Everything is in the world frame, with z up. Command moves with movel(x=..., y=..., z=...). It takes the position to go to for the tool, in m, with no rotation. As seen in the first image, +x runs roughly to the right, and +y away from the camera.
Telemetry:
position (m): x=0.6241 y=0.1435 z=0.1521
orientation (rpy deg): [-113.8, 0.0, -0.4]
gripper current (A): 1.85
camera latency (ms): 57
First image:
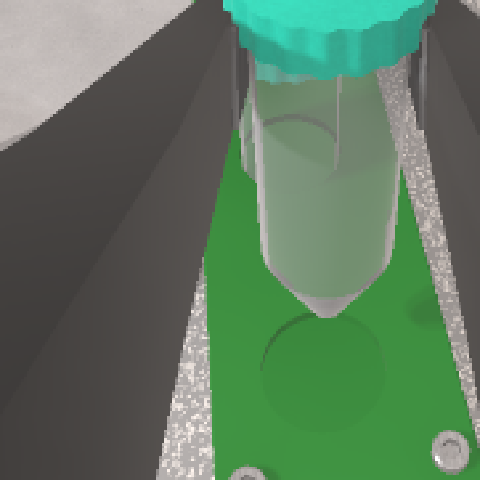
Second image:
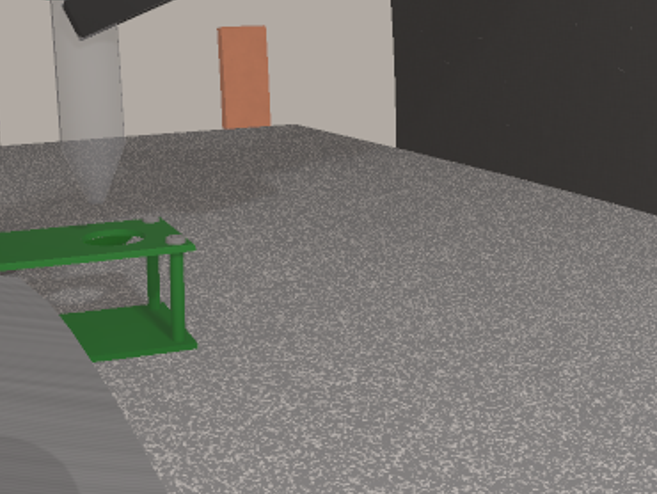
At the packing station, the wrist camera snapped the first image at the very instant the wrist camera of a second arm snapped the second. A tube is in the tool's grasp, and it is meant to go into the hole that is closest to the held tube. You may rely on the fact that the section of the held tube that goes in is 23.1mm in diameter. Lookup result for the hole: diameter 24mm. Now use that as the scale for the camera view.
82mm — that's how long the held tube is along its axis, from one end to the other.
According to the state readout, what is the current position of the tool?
x=0.6241 y=0.1435 z=0.1521
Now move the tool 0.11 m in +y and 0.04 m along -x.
movel(x=0.5841, y=0.2535, z=0.1521)
